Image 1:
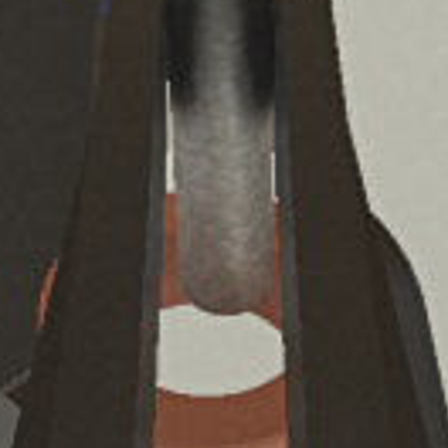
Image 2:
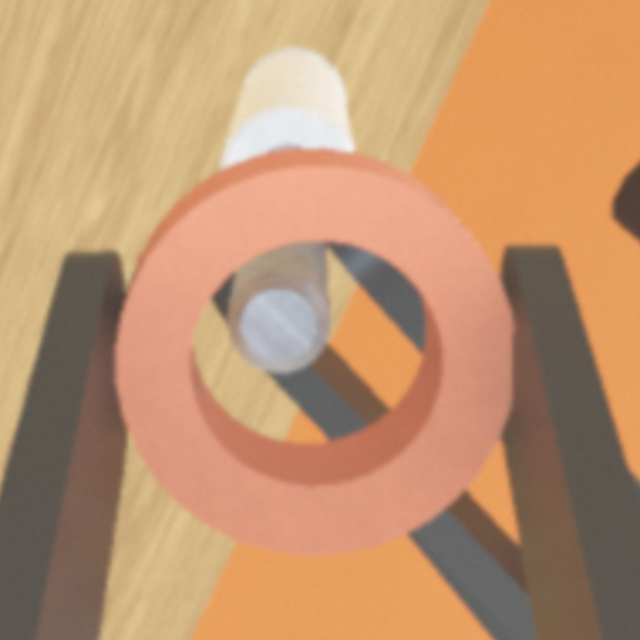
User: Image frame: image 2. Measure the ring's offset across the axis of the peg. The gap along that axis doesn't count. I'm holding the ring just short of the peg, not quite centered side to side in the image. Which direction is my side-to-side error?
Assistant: Rightward.
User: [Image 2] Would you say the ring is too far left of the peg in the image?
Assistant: No
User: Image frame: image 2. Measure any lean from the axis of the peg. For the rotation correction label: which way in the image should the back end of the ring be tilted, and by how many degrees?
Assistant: Left, 3°
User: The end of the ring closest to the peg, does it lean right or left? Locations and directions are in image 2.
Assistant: It leans left.
